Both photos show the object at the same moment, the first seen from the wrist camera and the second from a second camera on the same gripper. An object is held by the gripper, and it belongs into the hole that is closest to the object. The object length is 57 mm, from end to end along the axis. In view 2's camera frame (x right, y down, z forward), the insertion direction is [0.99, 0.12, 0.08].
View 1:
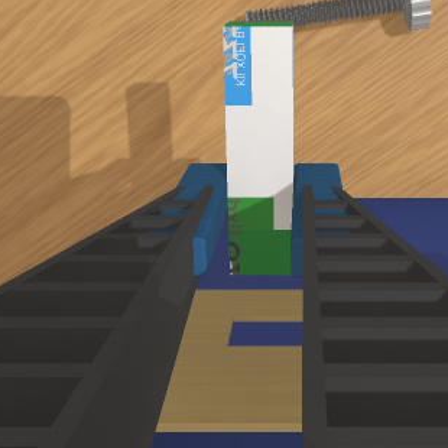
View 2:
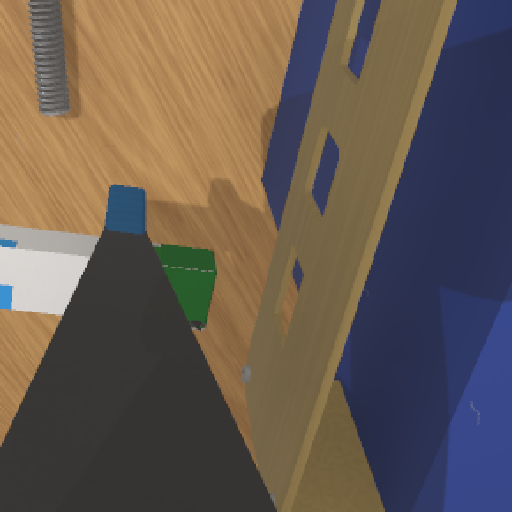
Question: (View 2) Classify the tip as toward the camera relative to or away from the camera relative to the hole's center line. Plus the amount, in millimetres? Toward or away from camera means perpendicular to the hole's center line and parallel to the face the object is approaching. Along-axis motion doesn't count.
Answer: 0.7 mm away

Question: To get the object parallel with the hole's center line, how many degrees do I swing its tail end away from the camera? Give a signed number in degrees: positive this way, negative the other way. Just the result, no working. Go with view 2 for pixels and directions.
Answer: 0

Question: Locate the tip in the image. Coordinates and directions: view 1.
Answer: (263, 267)

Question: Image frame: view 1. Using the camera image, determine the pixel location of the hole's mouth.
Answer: (268, 330)

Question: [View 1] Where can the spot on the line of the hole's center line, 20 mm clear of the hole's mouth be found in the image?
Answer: (267, 253)

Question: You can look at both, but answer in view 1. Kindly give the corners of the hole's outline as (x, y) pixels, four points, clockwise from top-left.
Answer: (232, 315), (306, 315), (306, 345), (226, 345)

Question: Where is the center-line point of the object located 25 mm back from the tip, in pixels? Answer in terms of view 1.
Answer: (261, 165)

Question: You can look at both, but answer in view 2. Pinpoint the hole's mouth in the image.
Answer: (287, 295)

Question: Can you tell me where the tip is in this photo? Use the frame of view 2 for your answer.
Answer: (209, 290)

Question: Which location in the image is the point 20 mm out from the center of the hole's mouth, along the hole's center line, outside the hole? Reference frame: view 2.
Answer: (193, 284)

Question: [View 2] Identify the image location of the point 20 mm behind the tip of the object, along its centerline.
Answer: (114, 279)

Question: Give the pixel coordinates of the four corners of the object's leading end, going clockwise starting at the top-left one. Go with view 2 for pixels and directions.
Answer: (214, 253), (217, 272), (205, 327), (202, 306)

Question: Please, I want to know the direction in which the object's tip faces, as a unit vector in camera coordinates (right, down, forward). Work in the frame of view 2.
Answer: [0.99, 0.12, 0.08]

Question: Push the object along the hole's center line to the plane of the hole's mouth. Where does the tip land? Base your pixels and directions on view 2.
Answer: (286, 299)

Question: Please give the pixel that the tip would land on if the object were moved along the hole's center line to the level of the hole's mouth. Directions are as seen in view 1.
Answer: (264, 329)
